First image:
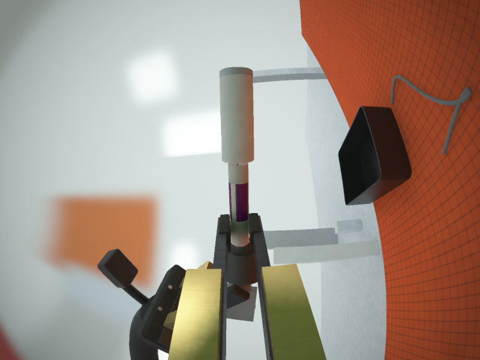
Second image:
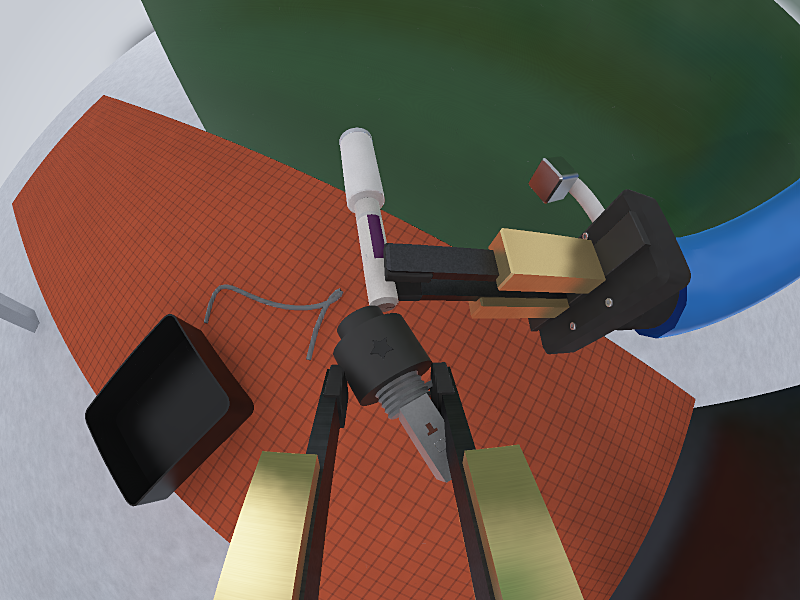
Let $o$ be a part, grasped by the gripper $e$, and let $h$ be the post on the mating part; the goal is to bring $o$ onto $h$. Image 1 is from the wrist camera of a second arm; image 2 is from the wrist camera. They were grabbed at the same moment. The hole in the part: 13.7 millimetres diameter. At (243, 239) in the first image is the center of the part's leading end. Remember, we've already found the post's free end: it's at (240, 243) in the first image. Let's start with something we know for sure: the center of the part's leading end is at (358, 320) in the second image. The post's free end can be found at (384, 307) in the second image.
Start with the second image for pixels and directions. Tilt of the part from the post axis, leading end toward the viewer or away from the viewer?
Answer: Away
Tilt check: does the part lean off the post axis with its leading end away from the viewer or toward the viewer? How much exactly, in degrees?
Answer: Away, 2 deg
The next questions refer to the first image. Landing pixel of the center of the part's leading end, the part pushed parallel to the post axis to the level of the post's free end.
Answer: (243, 235)
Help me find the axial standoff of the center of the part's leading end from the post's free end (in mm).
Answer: 4 mm
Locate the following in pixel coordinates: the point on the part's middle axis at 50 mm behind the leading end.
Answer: (238, 293)
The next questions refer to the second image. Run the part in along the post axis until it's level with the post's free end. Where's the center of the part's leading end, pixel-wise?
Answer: (357, 312)
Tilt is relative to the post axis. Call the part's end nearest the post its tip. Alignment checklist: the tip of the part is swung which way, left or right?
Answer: left
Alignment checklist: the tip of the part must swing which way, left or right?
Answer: right
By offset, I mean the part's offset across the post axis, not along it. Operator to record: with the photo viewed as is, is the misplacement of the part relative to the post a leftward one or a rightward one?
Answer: Leftward
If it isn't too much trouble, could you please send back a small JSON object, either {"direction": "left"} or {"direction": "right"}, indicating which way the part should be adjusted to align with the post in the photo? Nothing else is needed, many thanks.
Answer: {"direction": "right"}
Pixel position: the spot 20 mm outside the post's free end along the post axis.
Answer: (392, 350)
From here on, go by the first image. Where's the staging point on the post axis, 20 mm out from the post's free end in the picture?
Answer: (240, 263)
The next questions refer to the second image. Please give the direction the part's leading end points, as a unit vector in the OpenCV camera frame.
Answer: [-0.51, -0.76, 0.40]
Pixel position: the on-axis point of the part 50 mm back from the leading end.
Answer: (418, 419)
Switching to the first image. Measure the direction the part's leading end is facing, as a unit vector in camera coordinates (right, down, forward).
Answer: [0.07, -1.00, 0.06]
